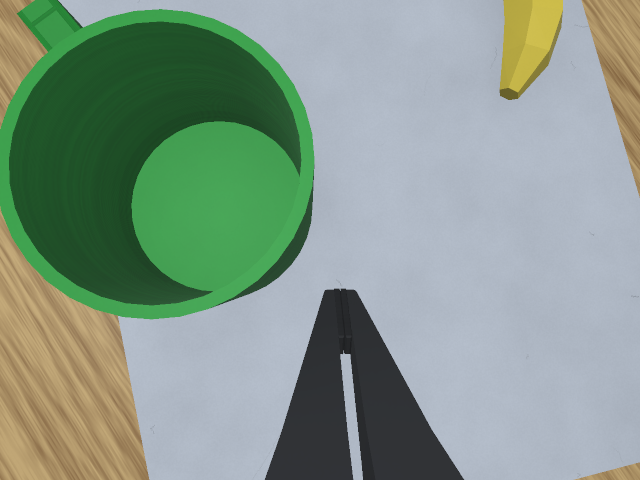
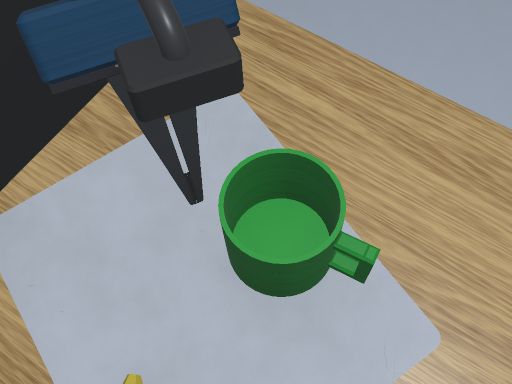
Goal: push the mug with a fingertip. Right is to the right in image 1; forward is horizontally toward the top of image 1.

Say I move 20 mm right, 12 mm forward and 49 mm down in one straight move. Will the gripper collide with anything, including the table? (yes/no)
yes
